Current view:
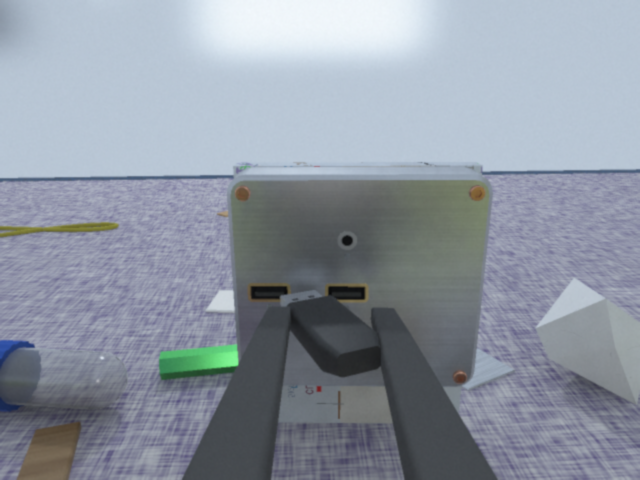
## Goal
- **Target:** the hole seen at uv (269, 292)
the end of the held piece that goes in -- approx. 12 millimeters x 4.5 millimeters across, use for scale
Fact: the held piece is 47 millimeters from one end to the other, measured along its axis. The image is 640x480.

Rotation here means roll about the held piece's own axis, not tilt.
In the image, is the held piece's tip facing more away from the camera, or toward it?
away
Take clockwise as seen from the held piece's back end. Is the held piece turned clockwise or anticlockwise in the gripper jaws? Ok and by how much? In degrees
4.0° anticlockwise
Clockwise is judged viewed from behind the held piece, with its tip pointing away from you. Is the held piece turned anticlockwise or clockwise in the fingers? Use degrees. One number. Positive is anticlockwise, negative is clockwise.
4.0
